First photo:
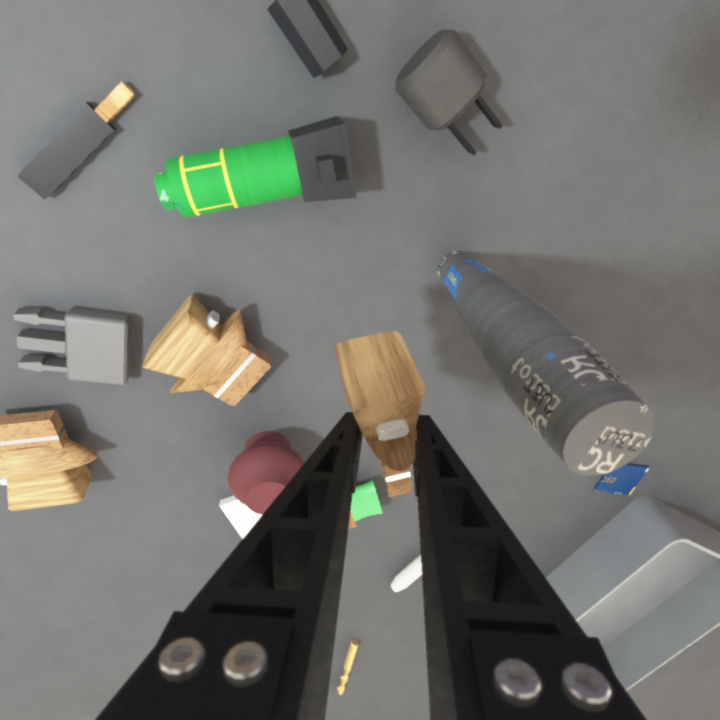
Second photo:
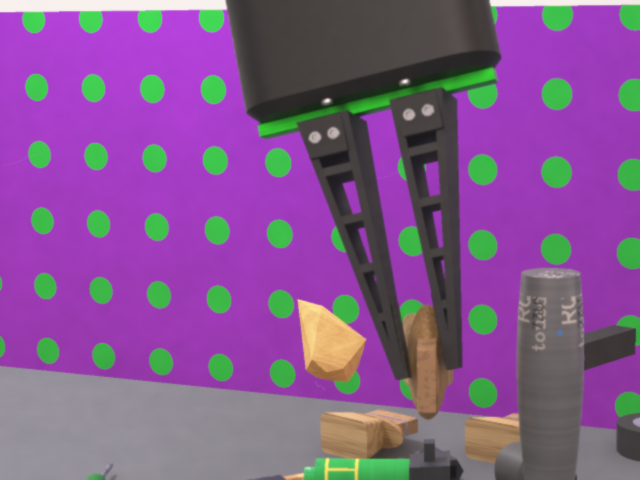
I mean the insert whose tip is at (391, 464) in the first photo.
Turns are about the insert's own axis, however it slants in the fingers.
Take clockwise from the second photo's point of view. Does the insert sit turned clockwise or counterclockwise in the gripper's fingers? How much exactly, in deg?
clockwise, 14°
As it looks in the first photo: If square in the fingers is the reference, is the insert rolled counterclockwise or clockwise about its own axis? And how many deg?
counterclockwise, 14°
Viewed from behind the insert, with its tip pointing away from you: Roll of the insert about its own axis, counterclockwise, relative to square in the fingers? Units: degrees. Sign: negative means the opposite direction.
14
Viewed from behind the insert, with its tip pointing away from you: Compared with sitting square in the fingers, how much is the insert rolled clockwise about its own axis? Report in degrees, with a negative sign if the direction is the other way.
-14
